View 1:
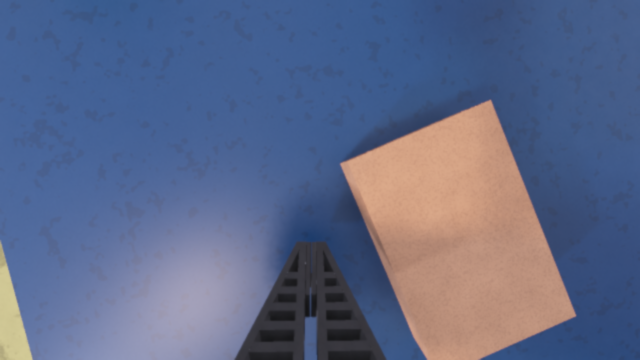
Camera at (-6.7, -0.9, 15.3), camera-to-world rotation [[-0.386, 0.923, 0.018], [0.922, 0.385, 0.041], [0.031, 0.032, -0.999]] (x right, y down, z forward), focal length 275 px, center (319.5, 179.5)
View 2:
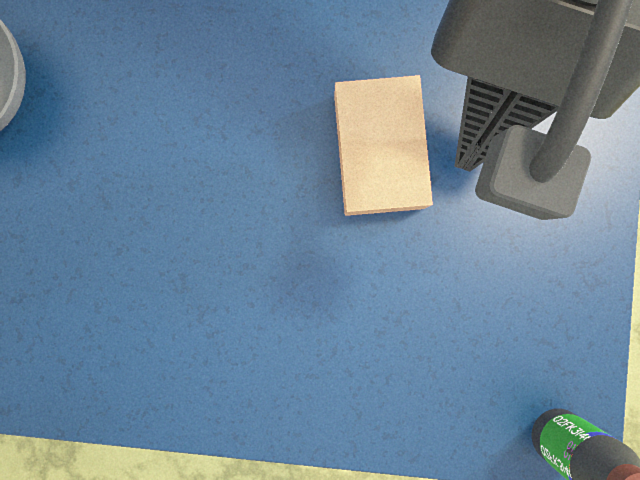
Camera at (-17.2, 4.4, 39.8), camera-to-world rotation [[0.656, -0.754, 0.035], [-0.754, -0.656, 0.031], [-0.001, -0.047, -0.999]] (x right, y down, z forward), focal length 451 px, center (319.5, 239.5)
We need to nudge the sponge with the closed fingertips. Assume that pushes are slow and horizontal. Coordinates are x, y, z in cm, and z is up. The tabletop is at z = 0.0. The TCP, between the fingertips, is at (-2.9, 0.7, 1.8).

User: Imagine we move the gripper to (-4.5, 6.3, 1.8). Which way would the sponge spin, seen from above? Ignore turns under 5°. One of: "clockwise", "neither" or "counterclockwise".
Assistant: counterclockwise

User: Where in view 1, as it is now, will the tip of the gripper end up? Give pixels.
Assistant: (427, 265)

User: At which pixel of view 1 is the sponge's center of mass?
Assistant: (447, 232)

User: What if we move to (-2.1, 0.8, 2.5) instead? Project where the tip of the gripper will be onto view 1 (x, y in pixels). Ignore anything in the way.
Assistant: (307, 274)

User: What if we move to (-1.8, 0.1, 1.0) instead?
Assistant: (292, 264)

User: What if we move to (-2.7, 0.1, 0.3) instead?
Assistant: (300, 243)
